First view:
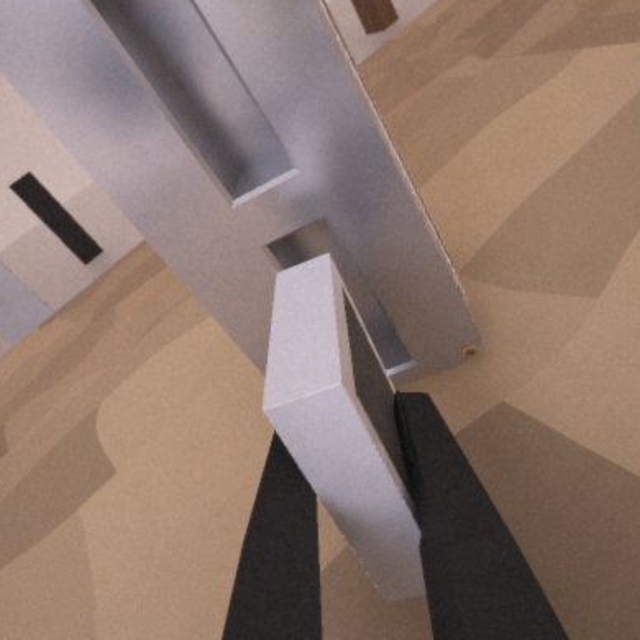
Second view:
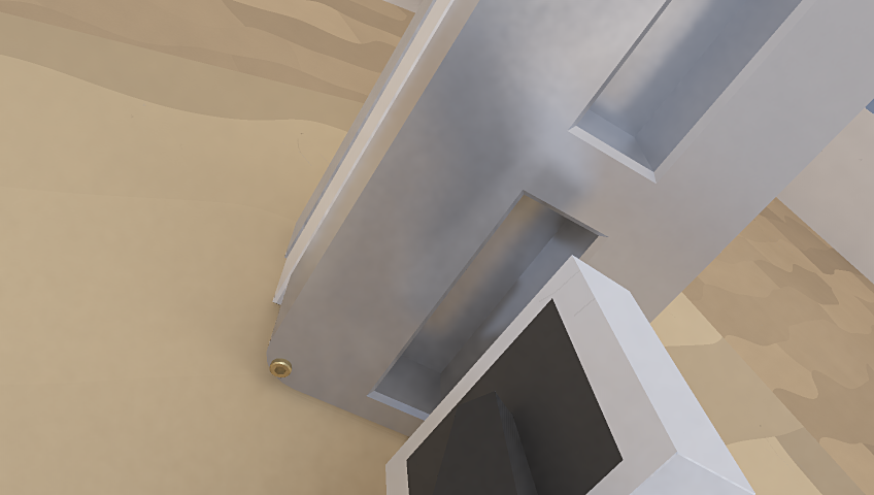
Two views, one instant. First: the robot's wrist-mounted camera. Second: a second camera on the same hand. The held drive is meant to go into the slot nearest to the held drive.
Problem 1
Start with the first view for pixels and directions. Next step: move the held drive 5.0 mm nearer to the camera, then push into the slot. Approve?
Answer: Not yet. That move goes the wrong way. Swing the held drive's rear end 7° further from the camera, pivoting on its leading end. Roll it 5° anticlockwise, as seen from its rear end. Move the held drive 5.0 mm further from the camera. Then slide it straight in.
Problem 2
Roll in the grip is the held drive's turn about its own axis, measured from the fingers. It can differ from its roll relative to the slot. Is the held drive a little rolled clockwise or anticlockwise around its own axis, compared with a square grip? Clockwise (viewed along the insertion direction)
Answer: anticlockwise
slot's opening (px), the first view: (346, 310)
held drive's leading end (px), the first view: (347, 351)
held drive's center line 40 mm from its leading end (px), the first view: (362, 470)
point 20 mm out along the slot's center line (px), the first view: (351, 355)
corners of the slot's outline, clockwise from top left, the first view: (266, 248), (324, 220), (413, 362), (362, 382)
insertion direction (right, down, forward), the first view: [0.01, -0.55, 0.84]
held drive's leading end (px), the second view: (500, 382)
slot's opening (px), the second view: (477, 323)
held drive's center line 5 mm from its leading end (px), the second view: (504, 399)
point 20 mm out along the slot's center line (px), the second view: (481, 384)
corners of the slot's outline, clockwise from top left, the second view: (524, 197), (600, 239), (440, 423), (373, 394)
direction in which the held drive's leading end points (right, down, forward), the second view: [-0.09, -0.49, 0.87]
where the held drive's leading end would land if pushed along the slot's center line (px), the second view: (493, 310)
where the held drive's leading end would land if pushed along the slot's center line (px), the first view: (341, 298)
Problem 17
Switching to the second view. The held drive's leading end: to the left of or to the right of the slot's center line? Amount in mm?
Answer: right, 3.8 mm
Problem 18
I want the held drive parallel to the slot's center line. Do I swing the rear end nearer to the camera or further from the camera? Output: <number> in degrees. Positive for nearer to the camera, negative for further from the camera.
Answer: -4
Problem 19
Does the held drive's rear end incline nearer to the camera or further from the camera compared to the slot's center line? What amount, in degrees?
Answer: nearer, 4°
